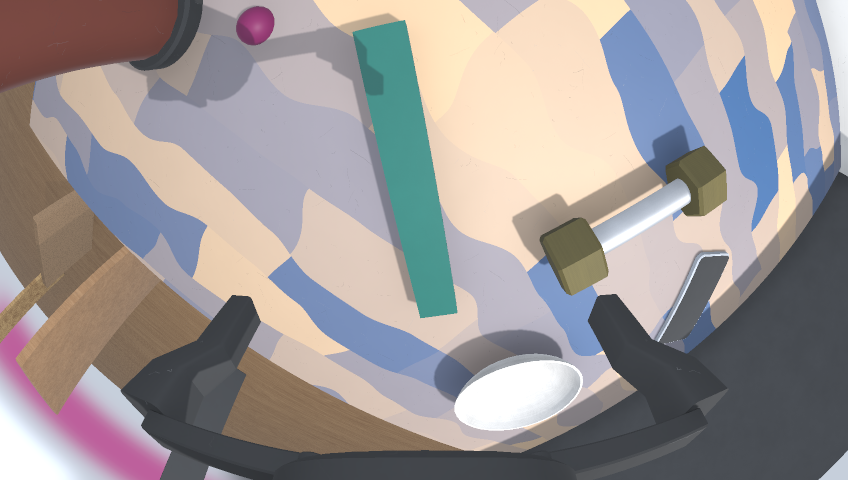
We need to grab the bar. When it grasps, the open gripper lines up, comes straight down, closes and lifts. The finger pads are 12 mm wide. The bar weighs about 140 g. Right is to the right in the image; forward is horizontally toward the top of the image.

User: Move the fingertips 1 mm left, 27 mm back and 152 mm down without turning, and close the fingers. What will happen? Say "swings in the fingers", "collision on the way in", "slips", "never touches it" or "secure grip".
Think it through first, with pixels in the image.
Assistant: Open fingertips: (352, 203) and (493, 202)
Their height above the table: 4 mm
Way in: clear.
The fingers overlap it by 15 mm from their tips.
Width at the pads: 35 mm
Once gripped, the pads press on it about 10° from head-on.
Weight: about 140 g
Center of mass: (413, 188), 13 mm horizontally from the middle of where it's gripped
The pads can hold that.
Answer: secure grip

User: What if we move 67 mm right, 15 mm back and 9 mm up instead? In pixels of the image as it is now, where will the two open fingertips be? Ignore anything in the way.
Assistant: (466, 372) and (710, 334)

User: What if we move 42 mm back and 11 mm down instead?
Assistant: (297, 365) and (550, 364)

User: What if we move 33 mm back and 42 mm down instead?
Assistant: (311, 304) and (536, 304)

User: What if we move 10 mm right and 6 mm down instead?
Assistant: (288, 300) and (608, 296)
